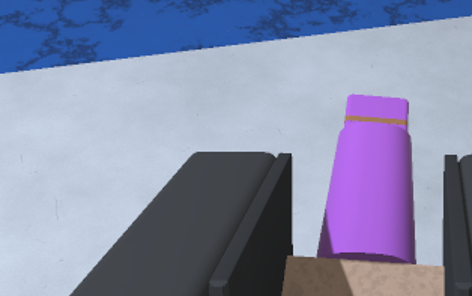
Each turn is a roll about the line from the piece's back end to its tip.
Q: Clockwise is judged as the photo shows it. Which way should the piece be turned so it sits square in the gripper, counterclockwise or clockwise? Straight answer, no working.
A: counterclockwise
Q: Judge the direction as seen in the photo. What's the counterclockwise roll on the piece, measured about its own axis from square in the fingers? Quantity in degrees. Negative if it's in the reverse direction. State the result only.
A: -6
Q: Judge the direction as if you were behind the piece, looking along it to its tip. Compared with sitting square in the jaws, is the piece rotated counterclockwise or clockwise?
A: clockwise
